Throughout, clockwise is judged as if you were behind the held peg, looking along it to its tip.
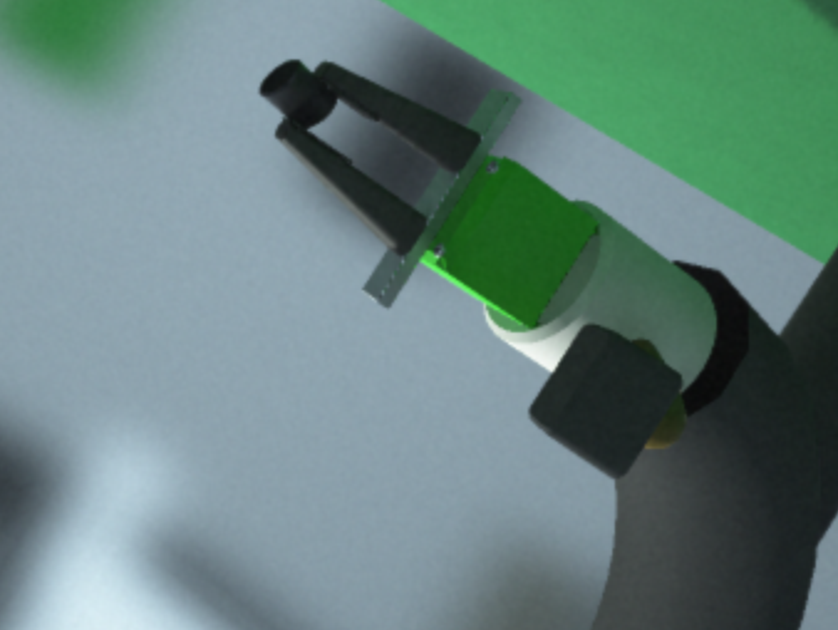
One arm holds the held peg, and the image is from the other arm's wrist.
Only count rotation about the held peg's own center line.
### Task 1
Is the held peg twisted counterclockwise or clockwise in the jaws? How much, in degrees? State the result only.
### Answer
Counterclockwise, 22°
